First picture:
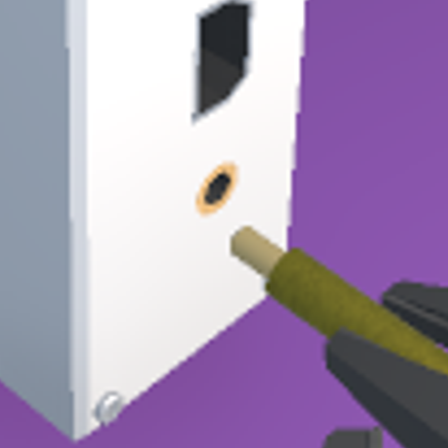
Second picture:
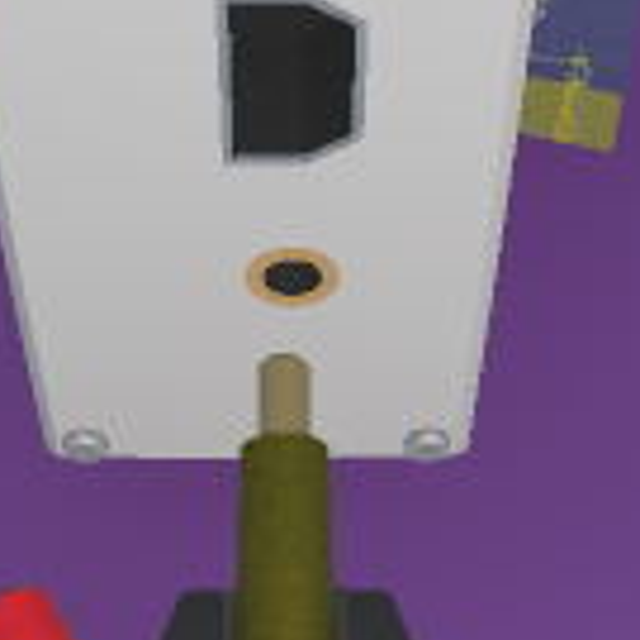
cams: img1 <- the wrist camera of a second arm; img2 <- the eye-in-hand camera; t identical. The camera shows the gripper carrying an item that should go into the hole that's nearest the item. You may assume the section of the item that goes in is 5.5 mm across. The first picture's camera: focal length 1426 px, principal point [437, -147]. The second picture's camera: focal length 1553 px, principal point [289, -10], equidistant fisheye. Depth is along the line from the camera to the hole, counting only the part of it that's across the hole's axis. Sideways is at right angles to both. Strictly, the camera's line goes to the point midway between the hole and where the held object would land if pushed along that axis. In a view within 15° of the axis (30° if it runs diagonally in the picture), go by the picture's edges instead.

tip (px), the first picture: [237, 237]
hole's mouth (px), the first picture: [217, 188]
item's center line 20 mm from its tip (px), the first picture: [324, 300]
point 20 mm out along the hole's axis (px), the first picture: [303, 245]
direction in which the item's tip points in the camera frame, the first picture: [-0.79, -0.39, 0.48]
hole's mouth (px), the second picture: [292, 277]
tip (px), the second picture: [284, 362]
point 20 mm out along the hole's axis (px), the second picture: [294, 440]
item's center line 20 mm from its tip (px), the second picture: [285, 533]
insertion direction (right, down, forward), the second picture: [-0.01, -0.66, 0.75]
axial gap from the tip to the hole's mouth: 0.0061 m
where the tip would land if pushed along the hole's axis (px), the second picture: [283, 316]
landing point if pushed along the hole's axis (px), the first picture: [212, 220]

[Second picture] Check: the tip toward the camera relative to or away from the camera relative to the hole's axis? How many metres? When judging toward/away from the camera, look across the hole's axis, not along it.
0.0066 m away

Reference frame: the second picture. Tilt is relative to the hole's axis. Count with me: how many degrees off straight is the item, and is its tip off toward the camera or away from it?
3 degrees, toward the camera.

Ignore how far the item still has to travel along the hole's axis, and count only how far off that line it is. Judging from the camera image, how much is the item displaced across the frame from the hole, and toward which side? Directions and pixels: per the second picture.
0.9 mm toward the left

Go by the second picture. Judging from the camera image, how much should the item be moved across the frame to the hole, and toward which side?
0.9 mm toward the right

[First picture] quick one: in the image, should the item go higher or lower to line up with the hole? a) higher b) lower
a
